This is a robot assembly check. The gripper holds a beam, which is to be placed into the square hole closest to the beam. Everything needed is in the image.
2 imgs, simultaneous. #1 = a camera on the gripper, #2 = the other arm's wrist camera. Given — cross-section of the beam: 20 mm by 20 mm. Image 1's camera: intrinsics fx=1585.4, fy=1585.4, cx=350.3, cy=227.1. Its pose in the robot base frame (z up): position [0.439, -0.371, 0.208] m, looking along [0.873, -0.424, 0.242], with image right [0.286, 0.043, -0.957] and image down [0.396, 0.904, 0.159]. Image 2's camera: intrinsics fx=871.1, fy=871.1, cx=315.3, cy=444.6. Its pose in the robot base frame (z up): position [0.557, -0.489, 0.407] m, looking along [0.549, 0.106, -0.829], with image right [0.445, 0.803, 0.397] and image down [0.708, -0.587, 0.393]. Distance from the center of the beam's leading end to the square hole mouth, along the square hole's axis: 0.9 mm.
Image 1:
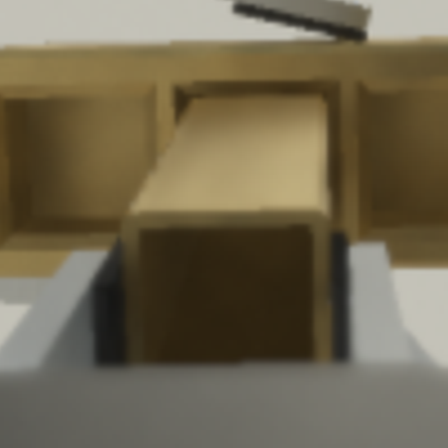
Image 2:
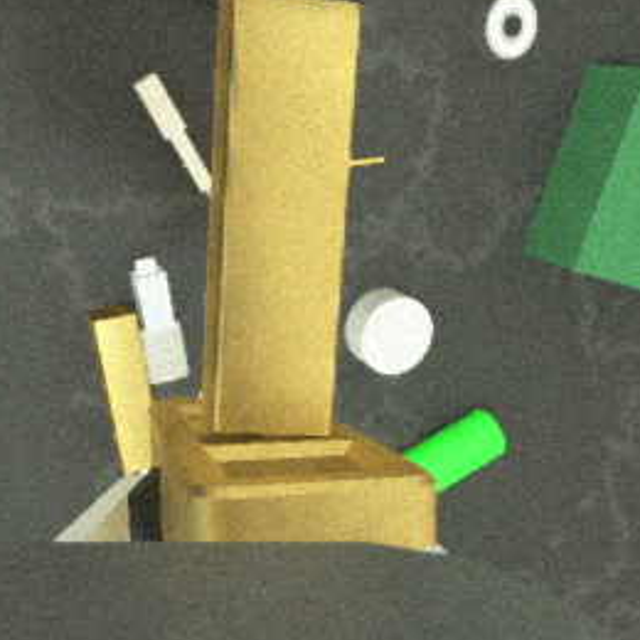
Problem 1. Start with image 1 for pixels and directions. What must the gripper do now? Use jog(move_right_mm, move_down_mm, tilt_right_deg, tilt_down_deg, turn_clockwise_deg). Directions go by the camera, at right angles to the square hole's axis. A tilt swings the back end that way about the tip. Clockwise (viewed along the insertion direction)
jog(-0.1, 0.0, 1, -4, 0)

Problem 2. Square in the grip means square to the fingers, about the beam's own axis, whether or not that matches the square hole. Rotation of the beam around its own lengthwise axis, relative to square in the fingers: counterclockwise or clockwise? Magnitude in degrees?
0 degrees

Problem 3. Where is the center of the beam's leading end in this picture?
[259, 164]

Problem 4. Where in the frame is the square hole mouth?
[258, 163]

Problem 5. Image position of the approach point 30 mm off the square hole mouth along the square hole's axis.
[253, 189]

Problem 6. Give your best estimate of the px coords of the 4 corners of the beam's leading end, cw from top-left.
[188, 97], [326, 95], [328, 229], [193, 232]

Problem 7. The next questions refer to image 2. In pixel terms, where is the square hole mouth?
[263, 429]

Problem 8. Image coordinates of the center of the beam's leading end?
[262, 424]

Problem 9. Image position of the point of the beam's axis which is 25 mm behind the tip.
[271, 279]

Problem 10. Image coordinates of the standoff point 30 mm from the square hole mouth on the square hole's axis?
[260, 254]

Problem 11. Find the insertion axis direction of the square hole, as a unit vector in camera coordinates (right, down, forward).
[0.01, 0.98, 0.17]

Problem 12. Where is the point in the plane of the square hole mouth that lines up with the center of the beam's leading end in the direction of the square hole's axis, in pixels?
[263, 429]

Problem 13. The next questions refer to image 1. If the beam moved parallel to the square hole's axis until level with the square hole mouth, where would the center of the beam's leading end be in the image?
[259, 163]

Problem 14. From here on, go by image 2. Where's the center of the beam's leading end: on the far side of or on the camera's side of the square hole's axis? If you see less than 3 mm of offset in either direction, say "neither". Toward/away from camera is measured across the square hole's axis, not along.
neither
